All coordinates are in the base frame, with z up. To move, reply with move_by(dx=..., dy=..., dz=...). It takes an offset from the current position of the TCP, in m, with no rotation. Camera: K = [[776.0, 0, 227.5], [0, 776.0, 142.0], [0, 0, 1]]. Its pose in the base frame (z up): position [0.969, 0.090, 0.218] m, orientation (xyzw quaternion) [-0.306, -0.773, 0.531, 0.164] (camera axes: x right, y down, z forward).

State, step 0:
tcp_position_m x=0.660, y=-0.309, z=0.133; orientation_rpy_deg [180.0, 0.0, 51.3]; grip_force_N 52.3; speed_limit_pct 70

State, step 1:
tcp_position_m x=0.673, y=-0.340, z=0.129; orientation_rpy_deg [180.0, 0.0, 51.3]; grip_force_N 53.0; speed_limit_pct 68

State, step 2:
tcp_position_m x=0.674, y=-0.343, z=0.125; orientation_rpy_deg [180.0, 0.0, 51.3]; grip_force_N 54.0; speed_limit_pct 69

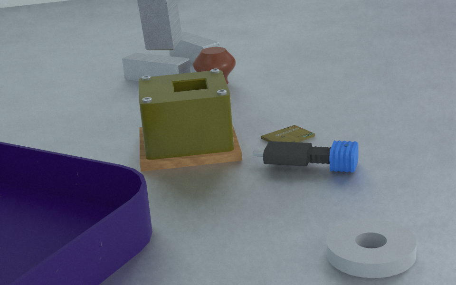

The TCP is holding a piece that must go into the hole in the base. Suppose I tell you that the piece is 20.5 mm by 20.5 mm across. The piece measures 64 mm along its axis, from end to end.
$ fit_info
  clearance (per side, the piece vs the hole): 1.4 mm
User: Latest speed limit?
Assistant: 69%

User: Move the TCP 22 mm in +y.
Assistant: move_by(dx=0.000, dy=0.022, dz=0.000)

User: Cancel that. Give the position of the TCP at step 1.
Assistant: x=0.673, y=-0.340, z=0.129
